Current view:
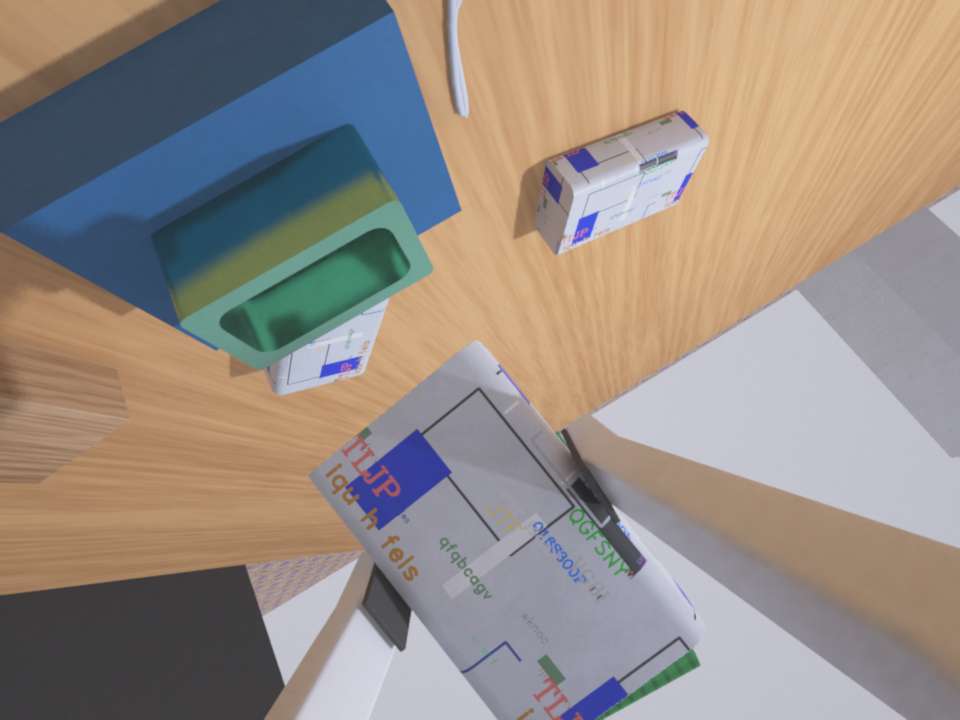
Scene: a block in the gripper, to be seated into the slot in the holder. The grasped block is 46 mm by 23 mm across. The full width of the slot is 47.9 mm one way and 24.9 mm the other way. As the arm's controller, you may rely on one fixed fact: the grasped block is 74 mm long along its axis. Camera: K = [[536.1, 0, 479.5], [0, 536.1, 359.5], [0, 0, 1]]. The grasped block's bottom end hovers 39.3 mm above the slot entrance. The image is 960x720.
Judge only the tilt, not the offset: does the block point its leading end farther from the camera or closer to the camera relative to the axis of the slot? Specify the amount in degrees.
Closer, 17°
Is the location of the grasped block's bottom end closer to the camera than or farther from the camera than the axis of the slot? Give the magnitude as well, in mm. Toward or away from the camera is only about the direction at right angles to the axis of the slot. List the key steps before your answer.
Leading end at [399, 405], slot at [321, 294]
Gap along the axis ≈ 39.3 mm
Pushed straight in, it lands at [334, 275]
Its miss has a component of 12.0 px closer to the camera
Scale that way ≈ 2.36 px/mm
Offset = 12.0 / 2.36 = 5.1 mm
=> Closer, 5.1 mm
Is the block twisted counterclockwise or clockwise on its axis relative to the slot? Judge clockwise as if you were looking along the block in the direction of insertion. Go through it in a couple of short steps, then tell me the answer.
Across its leading end, its midline runs from [322, 468] to [478, 340]
Matched to the slot, that would run from [317, 470] to [478, 341]
So it's rolled about 8° counterclockwise
=> Counterclockwise
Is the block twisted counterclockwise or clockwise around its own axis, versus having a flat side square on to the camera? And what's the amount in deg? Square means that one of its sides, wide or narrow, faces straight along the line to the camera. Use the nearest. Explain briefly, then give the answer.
Across its leading end, its midline runs from [322, 468] to [478, 340]
Square to the camera, that would run from [314, 471] to [478, 343]
So it's rolled about 14° counterclockwise
=> Counterclockwise, 14°
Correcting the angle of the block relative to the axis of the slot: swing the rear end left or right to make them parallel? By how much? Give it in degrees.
Left, 12°
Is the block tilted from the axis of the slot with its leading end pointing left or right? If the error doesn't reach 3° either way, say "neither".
Left
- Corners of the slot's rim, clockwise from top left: [209, 321], [385, 221], [415, 271], [266, 356]
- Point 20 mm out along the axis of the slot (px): [350, 355]
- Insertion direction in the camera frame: [-0.47, -0.80, 0.37]
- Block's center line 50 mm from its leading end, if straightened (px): [508, 624]
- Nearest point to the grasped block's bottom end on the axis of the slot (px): [382, 422]
